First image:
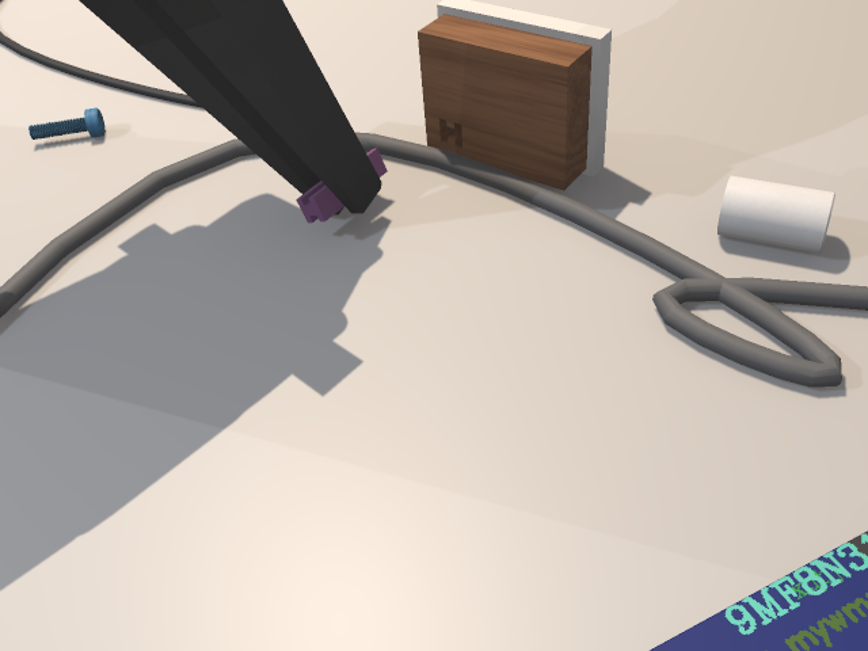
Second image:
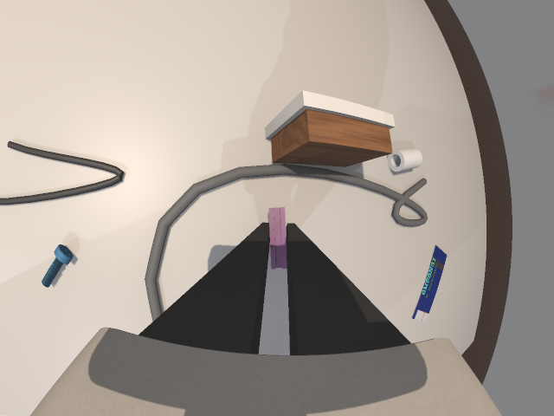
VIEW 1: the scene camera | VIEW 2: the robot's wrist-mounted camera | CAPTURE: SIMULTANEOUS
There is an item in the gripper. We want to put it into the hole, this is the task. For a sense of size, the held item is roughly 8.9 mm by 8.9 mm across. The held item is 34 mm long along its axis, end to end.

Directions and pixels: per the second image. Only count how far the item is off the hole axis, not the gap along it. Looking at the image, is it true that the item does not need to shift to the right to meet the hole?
No
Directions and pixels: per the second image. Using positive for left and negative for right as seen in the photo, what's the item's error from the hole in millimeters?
+12 mm
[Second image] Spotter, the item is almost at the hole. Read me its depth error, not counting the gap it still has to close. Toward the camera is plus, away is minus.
+6 mm
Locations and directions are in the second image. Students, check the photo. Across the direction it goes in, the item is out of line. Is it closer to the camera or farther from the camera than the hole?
Closer
